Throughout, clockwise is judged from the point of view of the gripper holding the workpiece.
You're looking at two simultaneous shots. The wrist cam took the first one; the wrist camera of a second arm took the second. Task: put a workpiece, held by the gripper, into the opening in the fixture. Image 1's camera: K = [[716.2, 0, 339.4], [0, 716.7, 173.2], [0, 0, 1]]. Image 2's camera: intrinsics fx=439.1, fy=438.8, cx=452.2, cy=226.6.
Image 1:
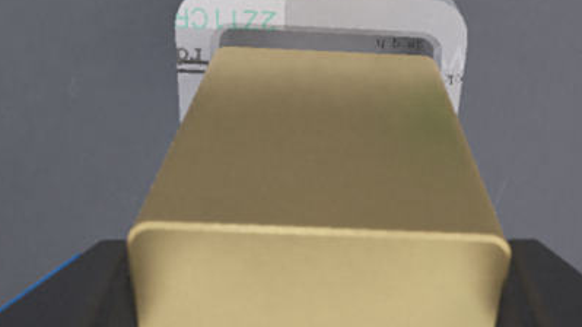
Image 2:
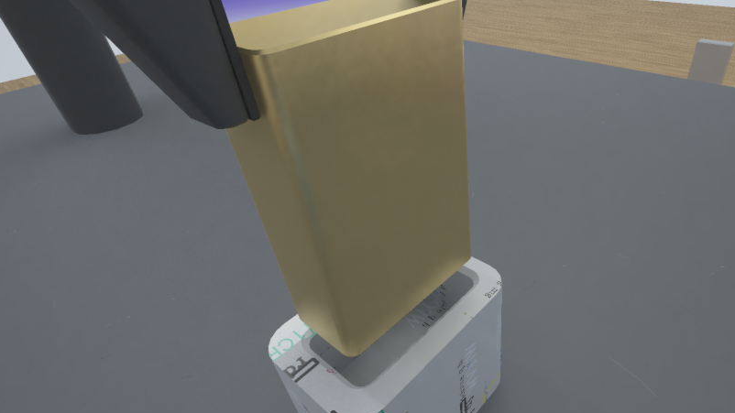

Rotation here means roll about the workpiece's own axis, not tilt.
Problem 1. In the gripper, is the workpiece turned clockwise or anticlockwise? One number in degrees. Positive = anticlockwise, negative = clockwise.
-3

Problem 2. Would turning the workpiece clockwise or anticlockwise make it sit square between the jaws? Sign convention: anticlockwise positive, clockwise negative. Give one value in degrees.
3
